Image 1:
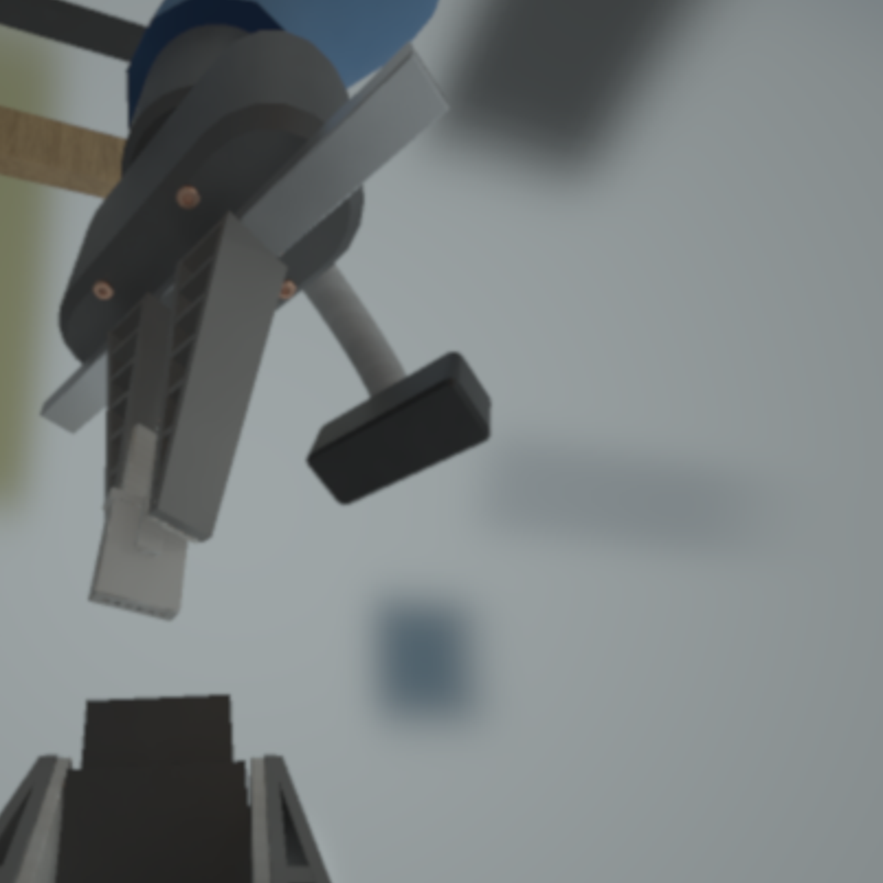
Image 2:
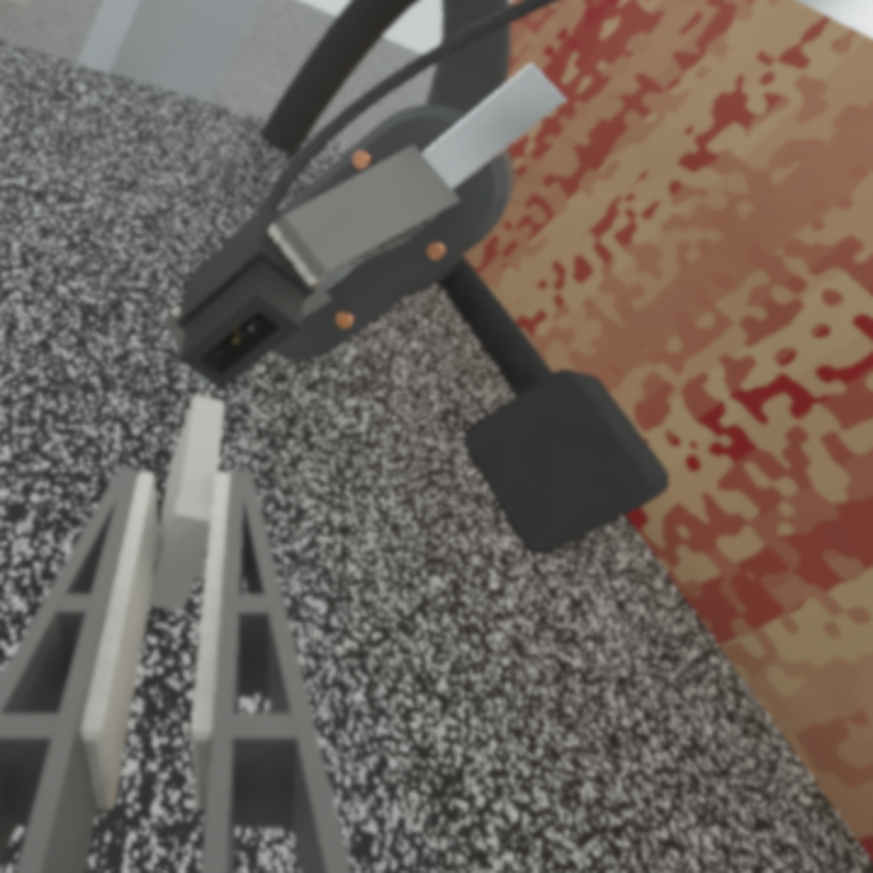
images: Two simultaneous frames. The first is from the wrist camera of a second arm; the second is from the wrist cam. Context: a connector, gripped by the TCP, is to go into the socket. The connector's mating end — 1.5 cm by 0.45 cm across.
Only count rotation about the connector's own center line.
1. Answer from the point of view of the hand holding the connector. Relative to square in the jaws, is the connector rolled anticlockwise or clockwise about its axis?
Clockwise
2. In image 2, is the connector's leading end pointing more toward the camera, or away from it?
Away
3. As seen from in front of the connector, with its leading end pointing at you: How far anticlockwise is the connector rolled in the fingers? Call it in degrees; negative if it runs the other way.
17
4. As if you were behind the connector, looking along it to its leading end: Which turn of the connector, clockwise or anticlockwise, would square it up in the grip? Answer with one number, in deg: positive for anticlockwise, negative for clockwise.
17
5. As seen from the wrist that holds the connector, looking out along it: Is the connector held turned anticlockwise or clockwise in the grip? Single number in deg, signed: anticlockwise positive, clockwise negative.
-17
